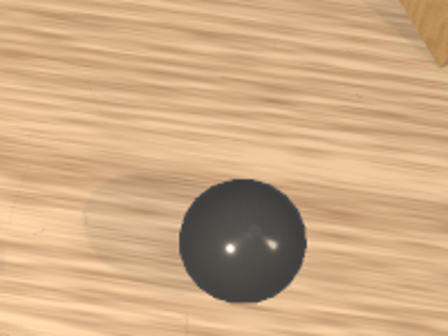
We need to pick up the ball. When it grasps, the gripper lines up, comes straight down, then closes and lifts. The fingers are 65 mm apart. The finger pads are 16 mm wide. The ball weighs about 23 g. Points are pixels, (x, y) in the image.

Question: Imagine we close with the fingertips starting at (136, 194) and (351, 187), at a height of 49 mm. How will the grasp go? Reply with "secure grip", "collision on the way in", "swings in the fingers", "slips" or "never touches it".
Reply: never touches it
